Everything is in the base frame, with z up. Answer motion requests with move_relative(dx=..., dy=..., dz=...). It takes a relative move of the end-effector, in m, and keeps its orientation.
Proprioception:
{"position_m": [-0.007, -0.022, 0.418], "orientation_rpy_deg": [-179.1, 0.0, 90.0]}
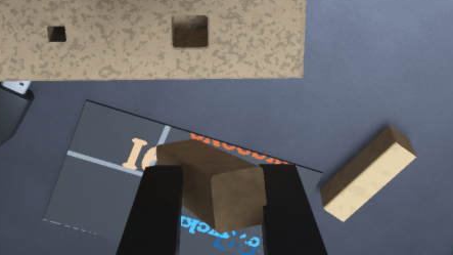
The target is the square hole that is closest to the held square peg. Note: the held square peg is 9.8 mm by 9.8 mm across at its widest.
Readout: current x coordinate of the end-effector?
-0.007 m
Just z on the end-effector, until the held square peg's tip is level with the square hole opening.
move_relative(dx=0.000, dy=0.000, dz=-0.049)
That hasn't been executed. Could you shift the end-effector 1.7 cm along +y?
move_relative(dx=0.000, dy=0.017, dz=0.000)
